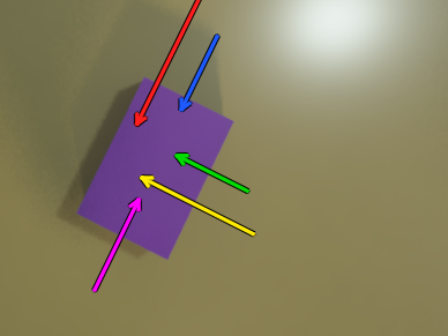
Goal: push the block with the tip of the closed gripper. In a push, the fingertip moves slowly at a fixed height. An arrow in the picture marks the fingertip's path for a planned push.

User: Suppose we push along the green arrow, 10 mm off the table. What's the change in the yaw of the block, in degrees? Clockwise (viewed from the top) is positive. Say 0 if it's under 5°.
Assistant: -11
